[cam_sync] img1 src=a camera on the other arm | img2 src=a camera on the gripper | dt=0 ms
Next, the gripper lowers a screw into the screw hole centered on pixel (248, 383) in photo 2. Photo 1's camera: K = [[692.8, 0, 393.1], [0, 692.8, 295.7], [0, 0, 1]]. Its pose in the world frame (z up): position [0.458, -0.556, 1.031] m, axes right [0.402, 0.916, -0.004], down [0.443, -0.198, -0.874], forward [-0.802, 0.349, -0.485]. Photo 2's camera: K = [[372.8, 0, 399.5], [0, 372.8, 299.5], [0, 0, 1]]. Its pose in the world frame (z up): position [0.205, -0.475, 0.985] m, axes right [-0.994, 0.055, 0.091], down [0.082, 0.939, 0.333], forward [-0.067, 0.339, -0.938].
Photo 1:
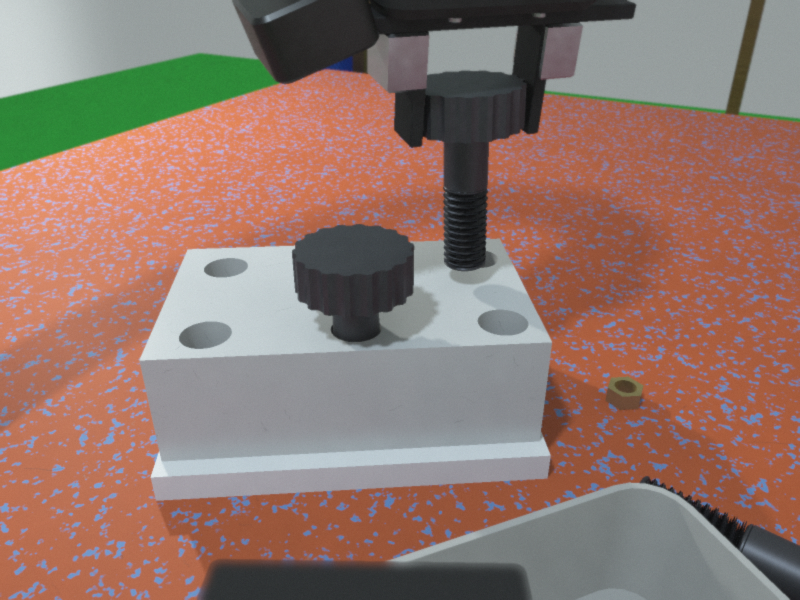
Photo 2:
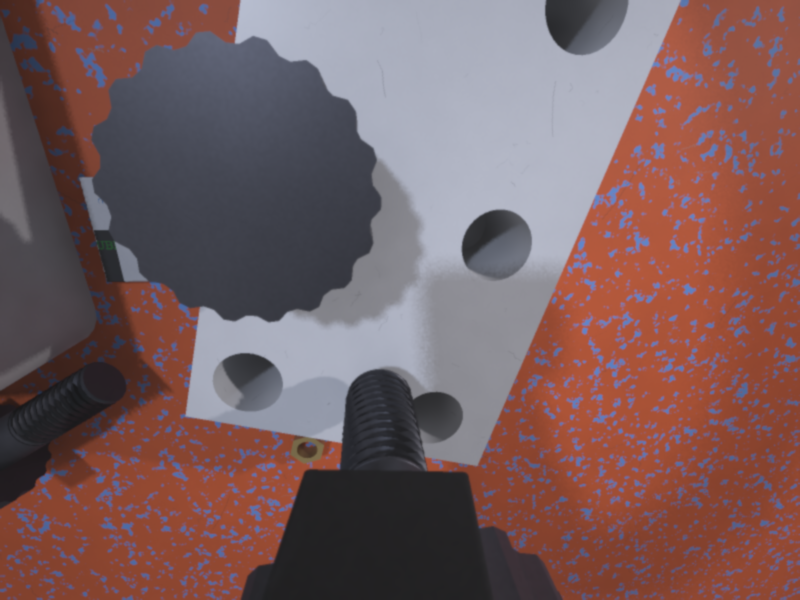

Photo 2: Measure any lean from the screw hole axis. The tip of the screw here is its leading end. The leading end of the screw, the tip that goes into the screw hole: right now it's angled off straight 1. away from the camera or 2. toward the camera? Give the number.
1
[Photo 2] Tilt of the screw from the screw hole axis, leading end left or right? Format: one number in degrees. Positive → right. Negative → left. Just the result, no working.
0.7
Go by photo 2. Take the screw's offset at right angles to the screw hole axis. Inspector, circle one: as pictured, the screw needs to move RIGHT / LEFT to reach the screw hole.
Left
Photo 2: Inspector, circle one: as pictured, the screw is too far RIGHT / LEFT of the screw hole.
Right
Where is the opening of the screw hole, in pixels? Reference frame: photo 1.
(502, 322)
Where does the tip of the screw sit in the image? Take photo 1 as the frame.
(464, 262)
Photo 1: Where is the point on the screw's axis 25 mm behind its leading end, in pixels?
(465, 212)
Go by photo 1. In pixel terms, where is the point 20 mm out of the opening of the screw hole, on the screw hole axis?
(506, 280)
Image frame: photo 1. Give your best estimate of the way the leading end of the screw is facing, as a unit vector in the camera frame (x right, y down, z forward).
[0.04, 0.87, 0.50]
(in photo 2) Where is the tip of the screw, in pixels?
(378, 396)
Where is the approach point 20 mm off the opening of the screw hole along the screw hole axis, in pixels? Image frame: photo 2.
(226, 424)
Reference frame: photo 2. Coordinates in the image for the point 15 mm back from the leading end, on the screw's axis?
(380, 427)
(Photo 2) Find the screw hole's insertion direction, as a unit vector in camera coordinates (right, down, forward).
[-0.09, -0.33, 0.94]
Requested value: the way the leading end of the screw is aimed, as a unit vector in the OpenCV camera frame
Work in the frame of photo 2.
[-0.09, -0.30, 0.95]
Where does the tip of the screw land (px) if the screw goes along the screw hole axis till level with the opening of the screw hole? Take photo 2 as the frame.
(377, 380)
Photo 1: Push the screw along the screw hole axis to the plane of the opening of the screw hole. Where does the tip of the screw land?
(463, 279)
